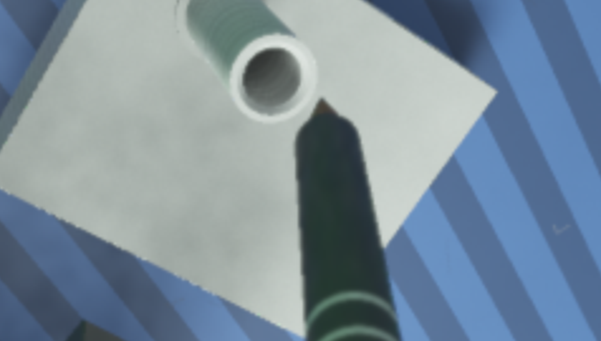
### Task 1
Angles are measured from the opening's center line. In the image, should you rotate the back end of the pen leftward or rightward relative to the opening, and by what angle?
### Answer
Rightward, 14°
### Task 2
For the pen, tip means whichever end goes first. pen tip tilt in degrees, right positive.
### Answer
14
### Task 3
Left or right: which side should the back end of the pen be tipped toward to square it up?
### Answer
Right
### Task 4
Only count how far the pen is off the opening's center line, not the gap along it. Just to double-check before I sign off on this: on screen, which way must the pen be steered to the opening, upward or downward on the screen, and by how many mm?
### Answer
Upward, 1 mm
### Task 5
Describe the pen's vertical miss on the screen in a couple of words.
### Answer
Too far down
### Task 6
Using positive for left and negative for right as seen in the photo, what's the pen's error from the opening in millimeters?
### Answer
-6 mm
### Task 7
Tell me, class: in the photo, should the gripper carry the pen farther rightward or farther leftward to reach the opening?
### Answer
It should carry it farther leftward.
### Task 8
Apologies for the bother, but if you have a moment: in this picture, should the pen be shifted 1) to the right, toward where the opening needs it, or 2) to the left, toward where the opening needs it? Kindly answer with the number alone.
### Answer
2
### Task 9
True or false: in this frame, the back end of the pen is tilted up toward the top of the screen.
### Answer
True
